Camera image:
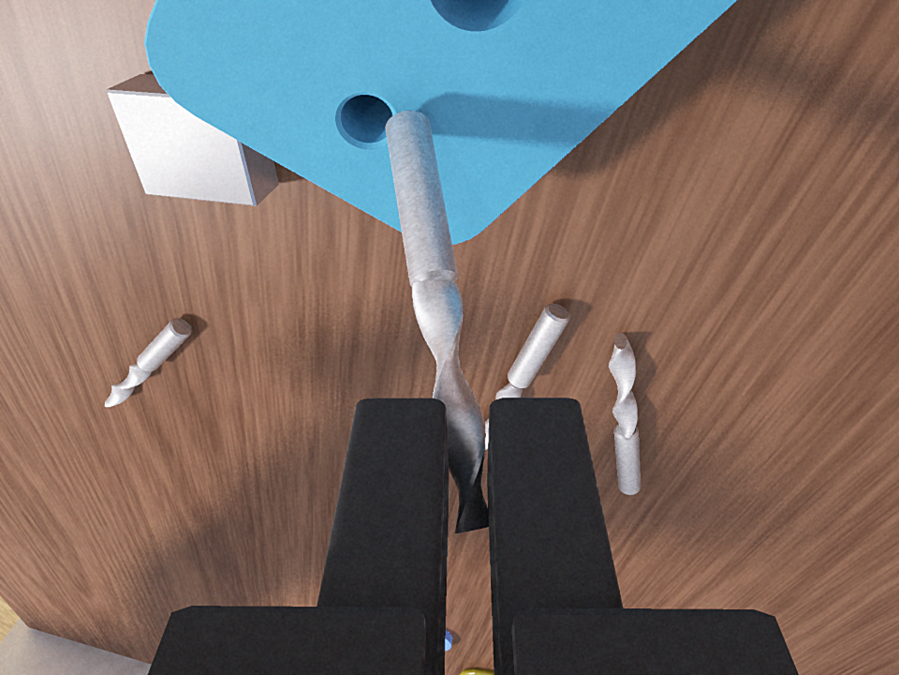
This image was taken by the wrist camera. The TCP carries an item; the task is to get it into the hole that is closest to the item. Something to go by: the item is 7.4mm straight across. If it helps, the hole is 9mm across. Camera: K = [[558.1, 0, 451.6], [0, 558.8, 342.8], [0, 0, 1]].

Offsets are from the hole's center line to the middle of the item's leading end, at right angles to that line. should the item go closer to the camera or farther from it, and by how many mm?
farther from the camera, 2 mm

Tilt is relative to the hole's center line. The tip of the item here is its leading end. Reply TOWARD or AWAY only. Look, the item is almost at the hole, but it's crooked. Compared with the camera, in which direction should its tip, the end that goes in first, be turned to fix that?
AWAY

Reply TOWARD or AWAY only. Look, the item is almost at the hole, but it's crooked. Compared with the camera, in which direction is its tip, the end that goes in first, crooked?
TOWARD

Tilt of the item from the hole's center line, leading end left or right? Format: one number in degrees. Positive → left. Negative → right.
9

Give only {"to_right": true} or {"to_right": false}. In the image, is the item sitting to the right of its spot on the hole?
{"to_right": true}

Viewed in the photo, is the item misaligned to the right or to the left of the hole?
Right
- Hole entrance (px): (367, 122)
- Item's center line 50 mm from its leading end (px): (457, 419)
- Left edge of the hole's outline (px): (340, 120)
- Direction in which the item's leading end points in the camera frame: [-0.17, -0.95, 0.27]
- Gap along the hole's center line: 0.002 m
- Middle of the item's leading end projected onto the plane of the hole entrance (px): (407, 115)
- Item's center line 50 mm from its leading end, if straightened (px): (409, 373)
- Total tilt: 22°
